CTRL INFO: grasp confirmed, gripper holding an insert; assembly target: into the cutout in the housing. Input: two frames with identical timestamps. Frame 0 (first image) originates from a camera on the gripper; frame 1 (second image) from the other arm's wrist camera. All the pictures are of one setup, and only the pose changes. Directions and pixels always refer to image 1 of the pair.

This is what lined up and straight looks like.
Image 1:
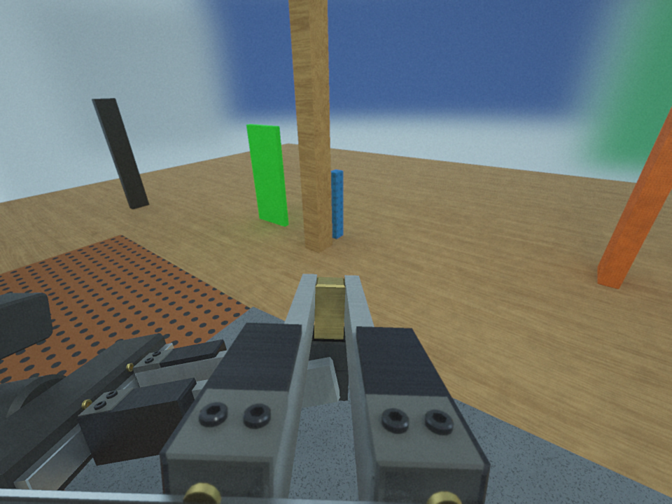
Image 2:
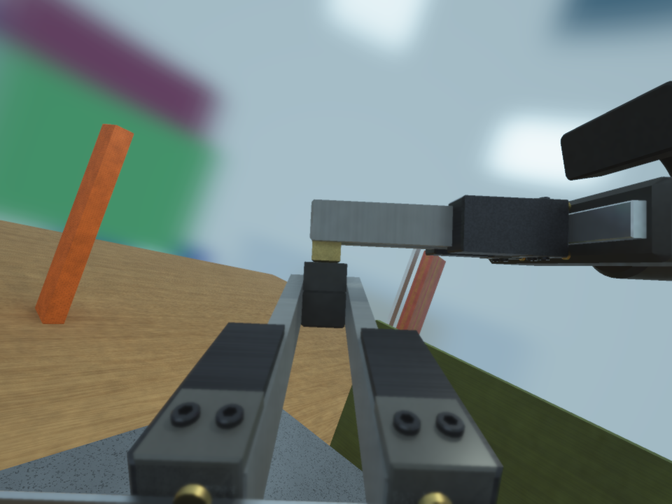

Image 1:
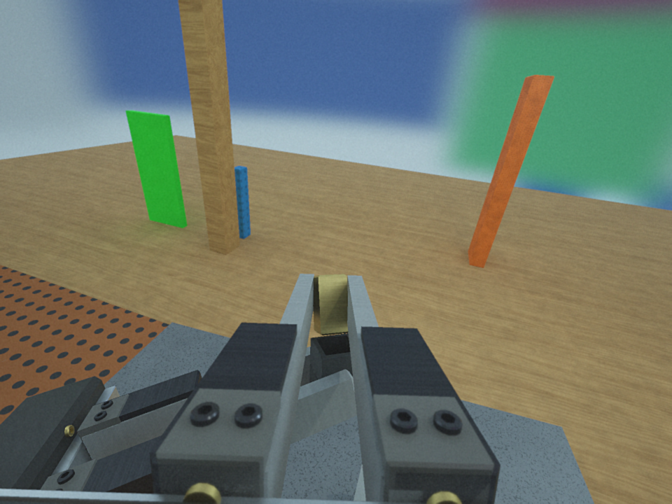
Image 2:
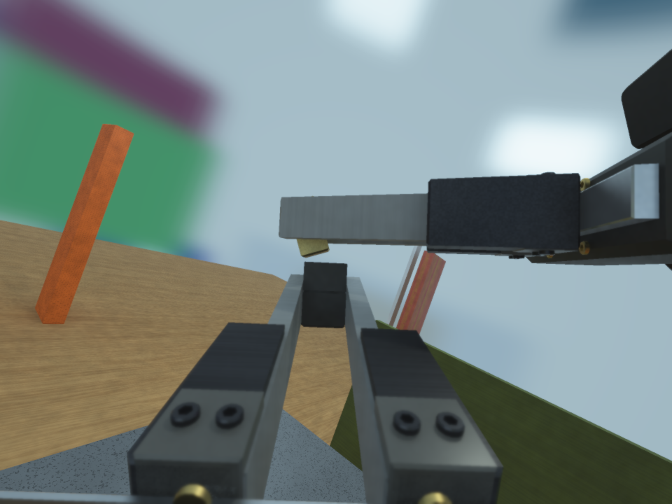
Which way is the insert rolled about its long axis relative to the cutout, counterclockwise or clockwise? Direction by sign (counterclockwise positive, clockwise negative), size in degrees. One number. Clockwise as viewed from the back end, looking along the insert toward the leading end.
-1.9
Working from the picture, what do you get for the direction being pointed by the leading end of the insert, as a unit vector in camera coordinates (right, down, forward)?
[0.05, 0.99, -0.11]
